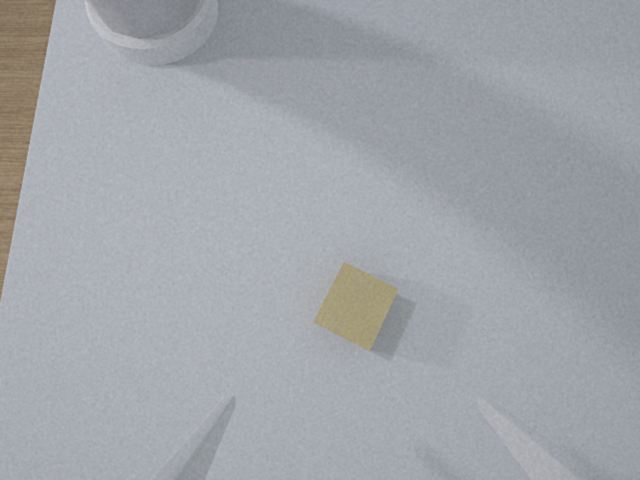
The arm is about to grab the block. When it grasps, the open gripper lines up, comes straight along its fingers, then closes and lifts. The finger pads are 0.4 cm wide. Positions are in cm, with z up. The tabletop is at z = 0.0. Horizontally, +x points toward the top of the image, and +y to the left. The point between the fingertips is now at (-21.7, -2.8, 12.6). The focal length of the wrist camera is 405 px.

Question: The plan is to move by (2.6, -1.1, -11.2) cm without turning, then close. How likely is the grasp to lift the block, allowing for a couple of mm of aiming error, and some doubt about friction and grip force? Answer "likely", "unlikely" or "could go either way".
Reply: could go either way
